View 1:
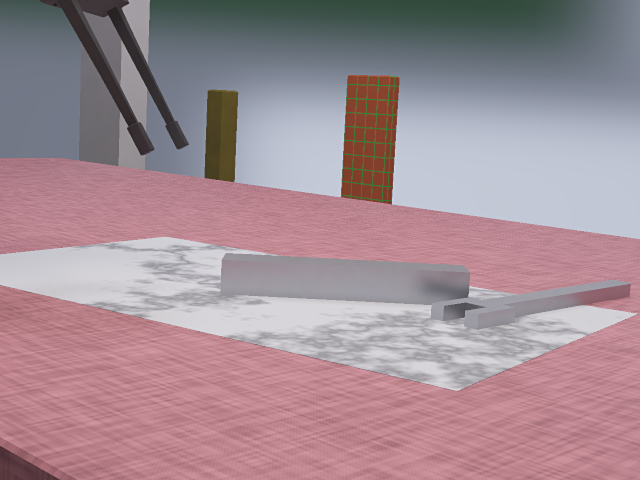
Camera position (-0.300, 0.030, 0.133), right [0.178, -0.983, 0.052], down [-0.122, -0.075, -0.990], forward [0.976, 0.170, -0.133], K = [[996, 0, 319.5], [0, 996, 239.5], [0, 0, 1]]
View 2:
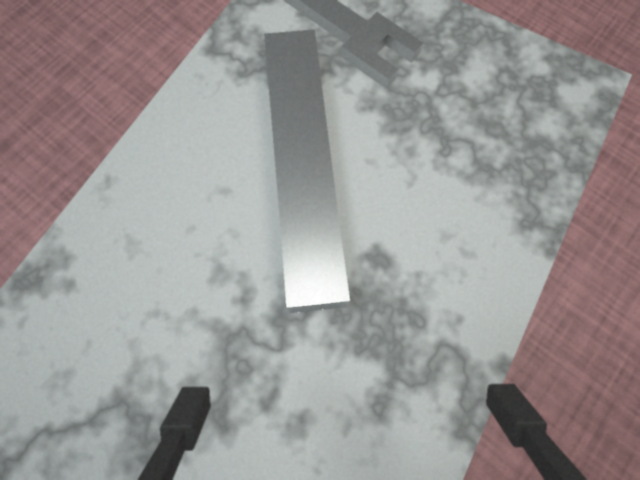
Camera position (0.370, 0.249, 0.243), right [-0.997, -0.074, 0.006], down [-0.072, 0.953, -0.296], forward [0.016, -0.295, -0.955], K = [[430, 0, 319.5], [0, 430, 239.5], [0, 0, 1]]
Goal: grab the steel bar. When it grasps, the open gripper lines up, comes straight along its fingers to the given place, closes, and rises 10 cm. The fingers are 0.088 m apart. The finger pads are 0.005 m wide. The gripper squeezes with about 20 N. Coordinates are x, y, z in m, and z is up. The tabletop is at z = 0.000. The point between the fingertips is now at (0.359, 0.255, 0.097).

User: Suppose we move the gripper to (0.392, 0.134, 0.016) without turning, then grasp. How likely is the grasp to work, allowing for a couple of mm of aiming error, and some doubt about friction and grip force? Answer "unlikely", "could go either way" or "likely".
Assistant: likely

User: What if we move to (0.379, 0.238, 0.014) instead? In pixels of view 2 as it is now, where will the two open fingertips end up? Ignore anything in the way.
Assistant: (215, 350) and (385, 348)

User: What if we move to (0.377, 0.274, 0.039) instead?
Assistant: (195, 432) and (396, 430)

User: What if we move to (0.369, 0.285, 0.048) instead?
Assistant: (204, 466) and (419, 463)

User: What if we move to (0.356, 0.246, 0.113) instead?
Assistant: (213, 368) and (515, 365)

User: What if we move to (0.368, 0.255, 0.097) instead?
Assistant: (184, 395) and (459, 392)

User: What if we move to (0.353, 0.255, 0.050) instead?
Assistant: (252, 392) and (460, 390)

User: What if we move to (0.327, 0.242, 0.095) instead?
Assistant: (315, 363) and (580, 361)
